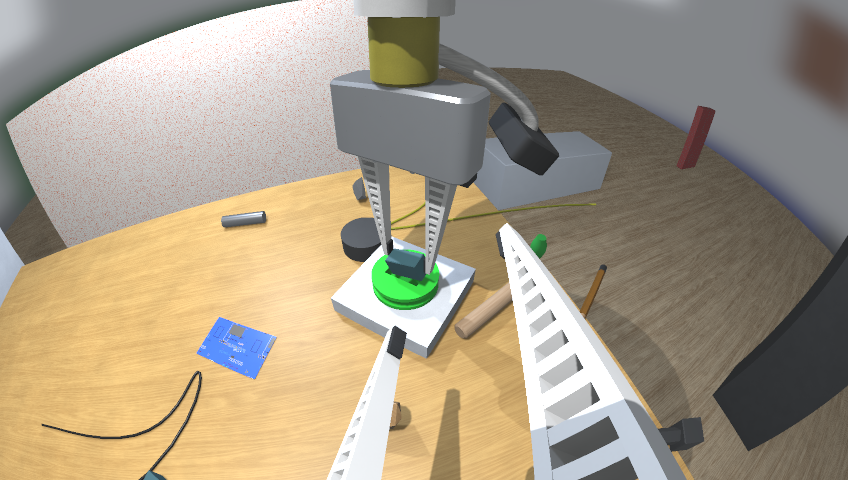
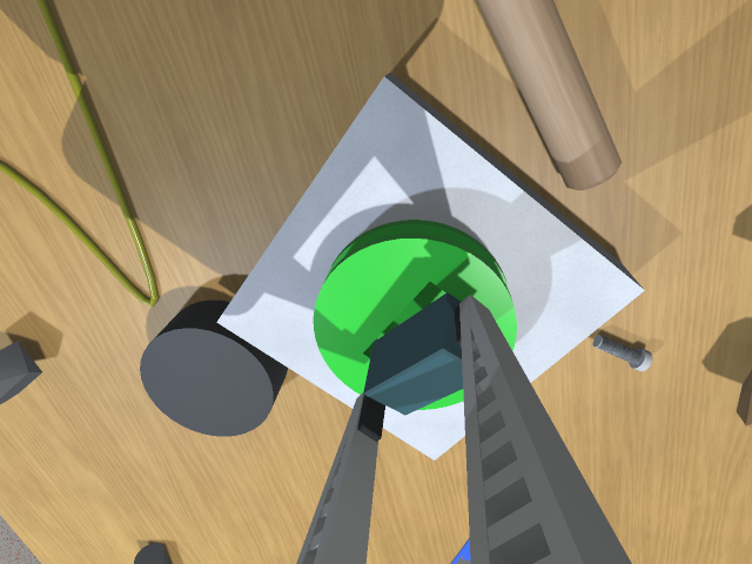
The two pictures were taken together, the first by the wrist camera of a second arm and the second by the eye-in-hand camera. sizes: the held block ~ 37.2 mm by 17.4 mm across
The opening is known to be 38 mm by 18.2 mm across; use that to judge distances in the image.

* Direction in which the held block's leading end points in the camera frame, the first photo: [0.34, 0.72, 0.61]
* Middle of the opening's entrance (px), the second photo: (415, 333)
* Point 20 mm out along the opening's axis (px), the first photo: (404, 259)
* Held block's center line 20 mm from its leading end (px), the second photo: (422, 383)
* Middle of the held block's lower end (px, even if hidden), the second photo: (428, 329)
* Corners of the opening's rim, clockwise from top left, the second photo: (430, 281), (472, 312), (402, 380), (362, 353)
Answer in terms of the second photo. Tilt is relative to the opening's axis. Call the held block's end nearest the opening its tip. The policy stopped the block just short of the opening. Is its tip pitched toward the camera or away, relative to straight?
Its tip is pitched toward the camera.
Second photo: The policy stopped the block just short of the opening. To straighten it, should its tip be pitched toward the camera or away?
Its tip should be pitched away from the camera.
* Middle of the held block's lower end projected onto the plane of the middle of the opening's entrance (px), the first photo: (411, 276)
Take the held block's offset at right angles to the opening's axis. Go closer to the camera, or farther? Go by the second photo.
Farther.
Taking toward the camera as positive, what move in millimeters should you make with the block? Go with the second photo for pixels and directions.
-6.2 mm
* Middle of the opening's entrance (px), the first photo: (405, 273)
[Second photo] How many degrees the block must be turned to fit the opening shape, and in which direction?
2.5° counterclockwise
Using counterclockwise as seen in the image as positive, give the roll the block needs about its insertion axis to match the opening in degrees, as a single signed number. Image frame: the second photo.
2.5
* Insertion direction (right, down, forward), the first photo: [0.00, 0.75, 0.66]
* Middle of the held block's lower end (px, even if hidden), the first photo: (411, 271)
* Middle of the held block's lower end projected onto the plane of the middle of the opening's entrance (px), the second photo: (428, 318)
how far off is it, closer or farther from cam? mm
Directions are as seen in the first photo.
closer, 3.7 mm
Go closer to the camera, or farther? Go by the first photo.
Farther.
